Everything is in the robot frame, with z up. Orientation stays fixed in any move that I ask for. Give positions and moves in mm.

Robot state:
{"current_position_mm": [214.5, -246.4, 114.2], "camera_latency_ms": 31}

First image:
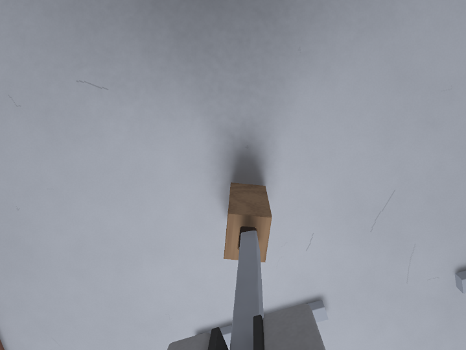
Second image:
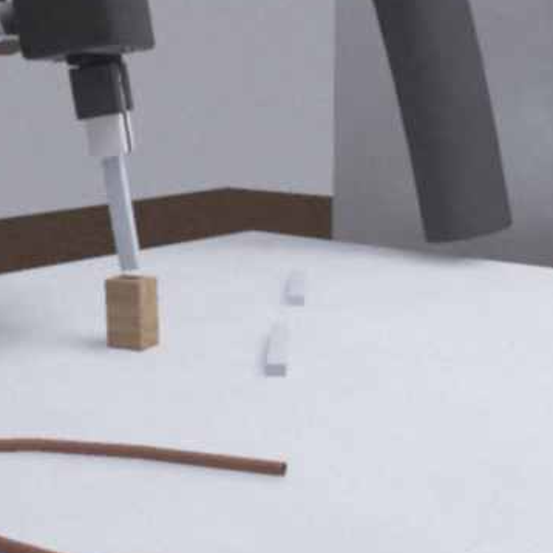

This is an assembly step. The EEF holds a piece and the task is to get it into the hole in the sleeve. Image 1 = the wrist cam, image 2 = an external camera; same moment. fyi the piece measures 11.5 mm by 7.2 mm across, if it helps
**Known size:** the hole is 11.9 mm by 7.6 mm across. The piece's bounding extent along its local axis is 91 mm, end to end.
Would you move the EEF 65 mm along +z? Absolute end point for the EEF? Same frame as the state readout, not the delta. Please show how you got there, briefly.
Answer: Now at [214.5, -246.4, 114.2]
Move by [0.0, 0.0, 65.0]
x: 214.5 + 0.0 = 214.5
y: -246.4 + 0.0 = -246.4
z: 114.2 + 65.0 = 179.2
So: [214.5, -246.4, 179.2]
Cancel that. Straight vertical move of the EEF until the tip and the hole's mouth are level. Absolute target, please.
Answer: [214.5, -246.4, 109.6]
